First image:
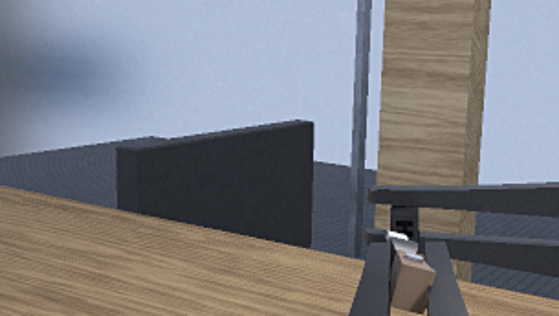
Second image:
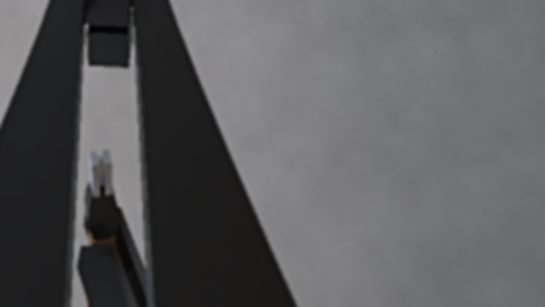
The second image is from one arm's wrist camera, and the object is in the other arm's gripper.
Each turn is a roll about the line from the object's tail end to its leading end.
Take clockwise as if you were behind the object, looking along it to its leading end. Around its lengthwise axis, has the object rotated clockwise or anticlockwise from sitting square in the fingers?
clockwise
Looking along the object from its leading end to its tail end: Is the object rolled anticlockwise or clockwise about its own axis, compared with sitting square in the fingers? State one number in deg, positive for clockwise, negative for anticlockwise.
-16
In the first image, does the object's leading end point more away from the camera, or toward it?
away
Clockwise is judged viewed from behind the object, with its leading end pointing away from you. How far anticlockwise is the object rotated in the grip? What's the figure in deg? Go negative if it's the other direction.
-16
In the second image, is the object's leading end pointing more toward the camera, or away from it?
toward
